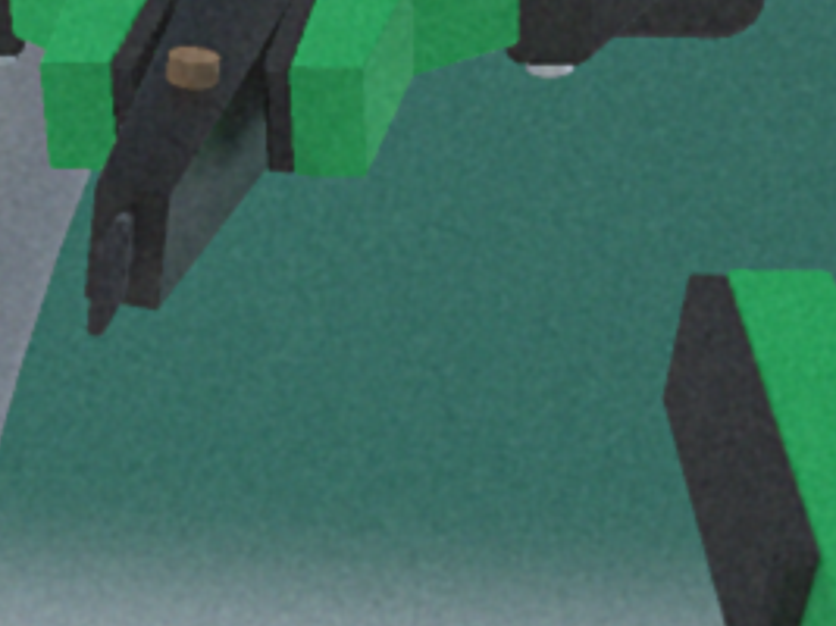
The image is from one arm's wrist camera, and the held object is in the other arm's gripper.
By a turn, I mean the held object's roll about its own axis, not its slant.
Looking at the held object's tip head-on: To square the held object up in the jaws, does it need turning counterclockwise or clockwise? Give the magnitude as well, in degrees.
counterclockwise, 9 deg
